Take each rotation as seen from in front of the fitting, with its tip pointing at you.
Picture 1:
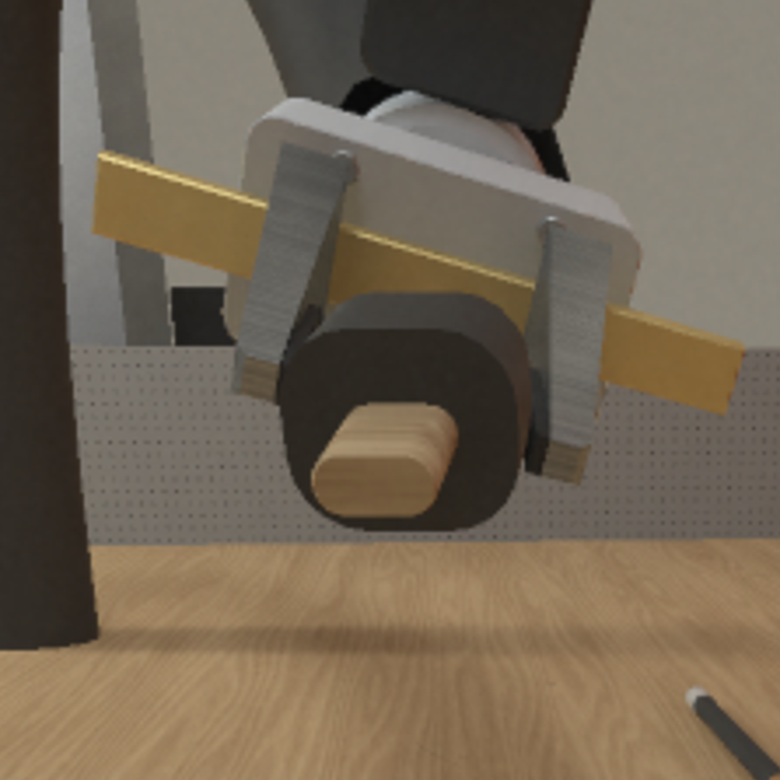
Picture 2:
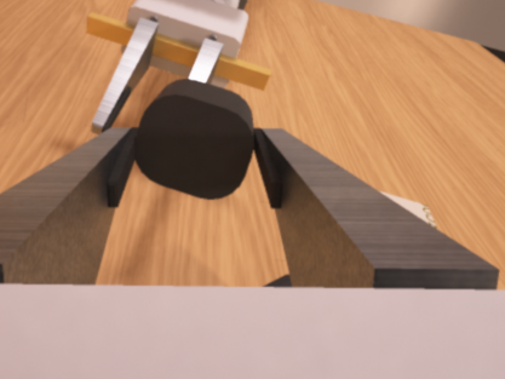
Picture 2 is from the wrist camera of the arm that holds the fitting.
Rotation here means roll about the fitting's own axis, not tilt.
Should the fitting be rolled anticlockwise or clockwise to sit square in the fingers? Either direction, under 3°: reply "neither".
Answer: Clockwise
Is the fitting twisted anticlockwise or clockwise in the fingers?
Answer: Anticlockwise
